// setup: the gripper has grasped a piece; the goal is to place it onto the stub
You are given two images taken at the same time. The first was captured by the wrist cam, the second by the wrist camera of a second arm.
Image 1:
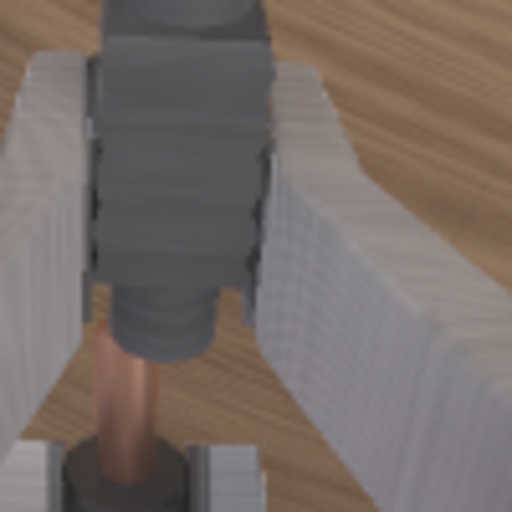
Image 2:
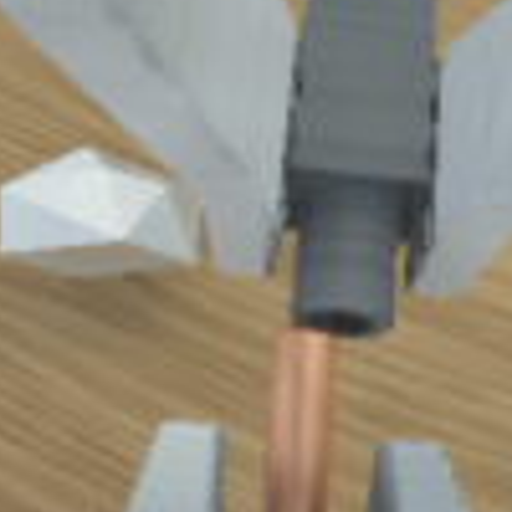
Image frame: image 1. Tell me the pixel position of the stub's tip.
(127, 323)
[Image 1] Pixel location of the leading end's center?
(161, 330)
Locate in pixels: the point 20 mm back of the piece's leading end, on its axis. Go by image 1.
(172, 177)
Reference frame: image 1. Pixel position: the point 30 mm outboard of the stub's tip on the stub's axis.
(133, 84)
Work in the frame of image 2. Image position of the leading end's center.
(340, 323)
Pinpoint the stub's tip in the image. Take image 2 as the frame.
(306, 328)
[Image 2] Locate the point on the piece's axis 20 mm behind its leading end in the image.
(355, 152)
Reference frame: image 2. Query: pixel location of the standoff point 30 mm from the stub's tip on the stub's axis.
(324, 79)
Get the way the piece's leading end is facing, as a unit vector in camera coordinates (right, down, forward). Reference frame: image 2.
[-0.06, 0.84, -0.54]
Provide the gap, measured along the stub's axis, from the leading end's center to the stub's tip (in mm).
0.4
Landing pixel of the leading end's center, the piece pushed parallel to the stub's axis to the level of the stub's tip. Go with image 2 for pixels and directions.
(340, 327)
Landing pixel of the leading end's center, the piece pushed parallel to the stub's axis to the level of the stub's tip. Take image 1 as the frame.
(161, 332)
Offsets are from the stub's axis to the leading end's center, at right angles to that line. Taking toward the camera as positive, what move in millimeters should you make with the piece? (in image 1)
-1.2 mm
